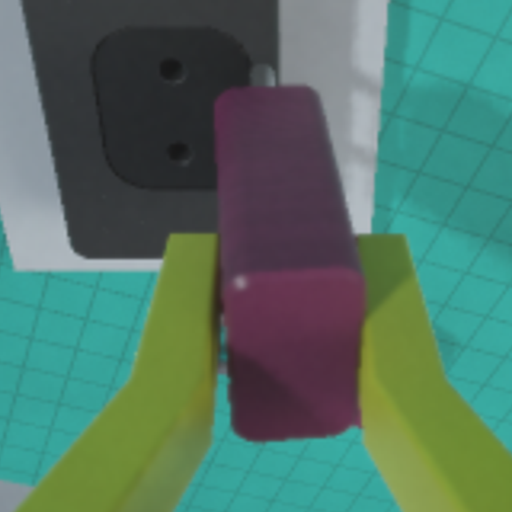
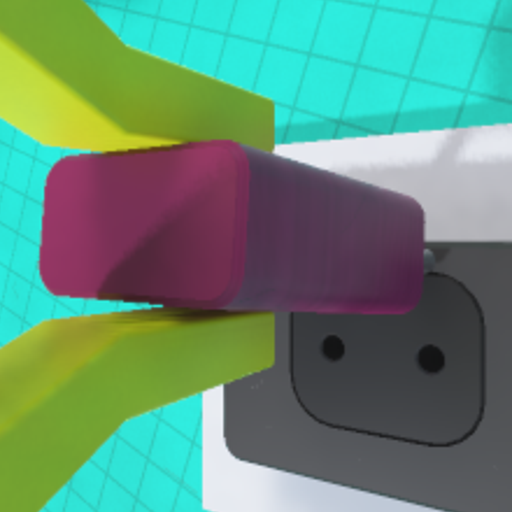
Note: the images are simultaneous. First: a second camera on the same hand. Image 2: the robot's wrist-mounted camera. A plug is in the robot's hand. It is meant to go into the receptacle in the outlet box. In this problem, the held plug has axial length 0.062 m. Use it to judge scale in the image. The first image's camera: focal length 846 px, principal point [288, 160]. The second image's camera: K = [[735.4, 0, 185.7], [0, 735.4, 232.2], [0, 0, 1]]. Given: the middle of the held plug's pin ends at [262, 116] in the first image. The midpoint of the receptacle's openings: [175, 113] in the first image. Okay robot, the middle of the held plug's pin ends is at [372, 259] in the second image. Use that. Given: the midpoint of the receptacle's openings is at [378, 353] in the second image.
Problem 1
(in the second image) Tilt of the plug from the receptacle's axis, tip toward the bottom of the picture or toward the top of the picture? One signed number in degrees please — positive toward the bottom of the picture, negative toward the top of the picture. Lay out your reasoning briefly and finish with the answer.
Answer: Tip at [372, 259]
50 mm back along its center line: [193, 233]
If it were straight, that would be at [193, 270]
The difference has a component of 36.4 px toward the top of the picture
At about 7.76 px/mm, that's 36.4 / 7.76 = 4.7 mm
Its back end leans asin(4.7 / 50) = 5° that way, so its tip points toward the bottom of the picture
Answer: 5
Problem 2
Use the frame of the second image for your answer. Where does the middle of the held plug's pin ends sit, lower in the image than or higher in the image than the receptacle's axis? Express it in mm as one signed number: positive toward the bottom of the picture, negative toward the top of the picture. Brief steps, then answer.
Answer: Tip at [372, 259], receptacle at [378, 353]
Gap along the axis ≈ 1.5 mm
Pushed straight in, it lands at [376, 259]
Its miss has a component of 92.8 px toward the top of the picture
Scale that way ≈ 5.59 px/mm
Offset = 92.8 / 5.59 = 16.6 mm
Answer: -16.6
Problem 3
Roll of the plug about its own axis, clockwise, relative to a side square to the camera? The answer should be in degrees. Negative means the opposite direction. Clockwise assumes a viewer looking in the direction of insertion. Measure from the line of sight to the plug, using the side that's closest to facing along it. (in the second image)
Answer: -6
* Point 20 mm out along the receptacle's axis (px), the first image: [163, 176]
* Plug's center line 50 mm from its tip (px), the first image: [287, 302]
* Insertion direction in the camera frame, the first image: [0.00, -0.59, 0.81]
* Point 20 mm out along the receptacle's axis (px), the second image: [322, 368]
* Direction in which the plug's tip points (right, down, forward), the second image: [0.65, 0.09, 0.75]
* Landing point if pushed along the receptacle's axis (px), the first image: [262, 111]
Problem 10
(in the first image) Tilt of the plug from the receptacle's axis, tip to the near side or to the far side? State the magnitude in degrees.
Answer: Far side, 1 degree
